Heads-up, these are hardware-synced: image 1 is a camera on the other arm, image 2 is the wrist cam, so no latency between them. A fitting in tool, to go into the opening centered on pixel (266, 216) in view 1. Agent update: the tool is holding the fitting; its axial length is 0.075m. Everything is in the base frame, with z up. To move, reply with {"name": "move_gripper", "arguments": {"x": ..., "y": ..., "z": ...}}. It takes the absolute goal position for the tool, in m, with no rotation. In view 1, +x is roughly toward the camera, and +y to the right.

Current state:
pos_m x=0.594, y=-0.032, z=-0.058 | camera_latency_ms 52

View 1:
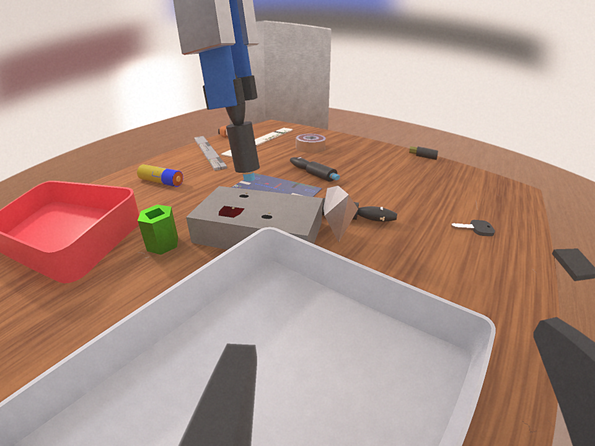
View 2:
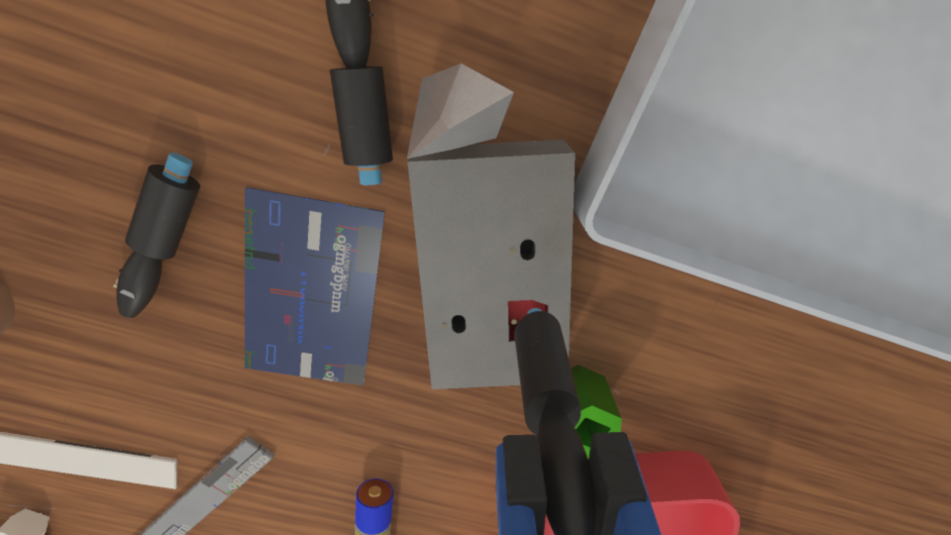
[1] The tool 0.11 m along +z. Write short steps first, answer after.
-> Now at x=0.594, y=-0.032, z=-0.058
Move by x=0.000, y=0.000, z=0.110
x: 0.594 + 0.000 = 0.594
y: -0.032 + 0.000 = -0.032
z: -0.058 + 0.110 = 0.052
So: {"name": "move_gripper", "arguments": {"x": 0.594, "y": -0.032, "z": 0.052}}
